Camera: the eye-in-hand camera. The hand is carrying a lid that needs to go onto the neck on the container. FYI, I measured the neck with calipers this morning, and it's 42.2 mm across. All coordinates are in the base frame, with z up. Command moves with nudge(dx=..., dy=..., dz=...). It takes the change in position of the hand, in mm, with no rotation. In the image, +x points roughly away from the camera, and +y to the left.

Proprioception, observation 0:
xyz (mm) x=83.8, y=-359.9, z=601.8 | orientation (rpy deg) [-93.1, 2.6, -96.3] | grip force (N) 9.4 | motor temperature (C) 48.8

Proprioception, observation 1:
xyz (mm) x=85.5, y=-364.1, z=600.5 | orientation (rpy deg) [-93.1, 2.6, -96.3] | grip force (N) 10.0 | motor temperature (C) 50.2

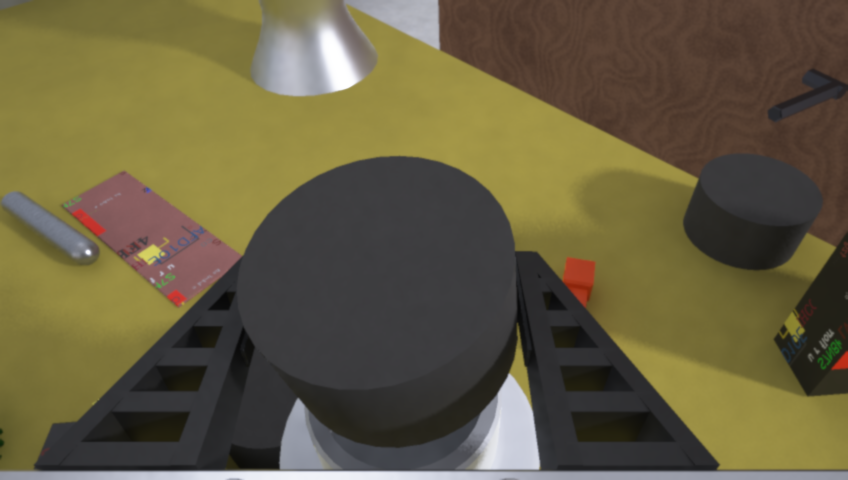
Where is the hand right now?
x=85.5, y=-364.1, z=600.5

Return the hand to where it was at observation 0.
nudge(dx=-1.7, dy=4.2, dz=1.3)
